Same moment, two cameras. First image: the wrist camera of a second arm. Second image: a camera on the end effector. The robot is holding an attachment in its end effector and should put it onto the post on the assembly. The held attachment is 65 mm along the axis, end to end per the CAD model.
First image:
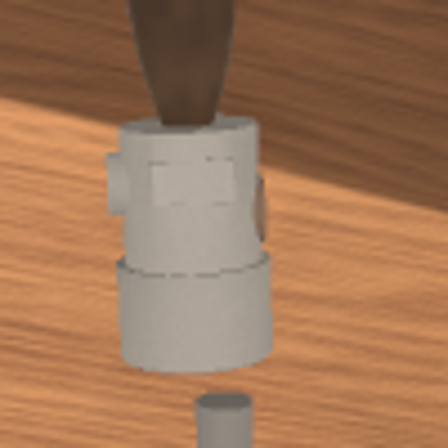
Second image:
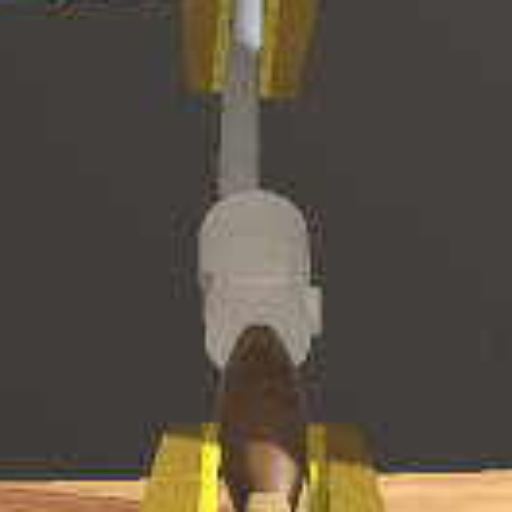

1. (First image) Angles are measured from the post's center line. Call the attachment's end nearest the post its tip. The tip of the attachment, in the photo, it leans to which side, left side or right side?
right
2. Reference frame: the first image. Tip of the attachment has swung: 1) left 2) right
2
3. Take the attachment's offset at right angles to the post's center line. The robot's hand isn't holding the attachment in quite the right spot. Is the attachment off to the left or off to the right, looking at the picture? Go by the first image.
It's off to the left.
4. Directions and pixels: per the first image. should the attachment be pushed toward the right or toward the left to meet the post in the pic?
toward the right
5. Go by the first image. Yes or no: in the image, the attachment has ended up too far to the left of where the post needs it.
Yes
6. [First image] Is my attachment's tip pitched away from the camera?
No.
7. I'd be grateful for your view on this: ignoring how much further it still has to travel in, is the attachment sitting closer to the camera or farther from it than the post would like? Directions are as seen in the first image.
farther
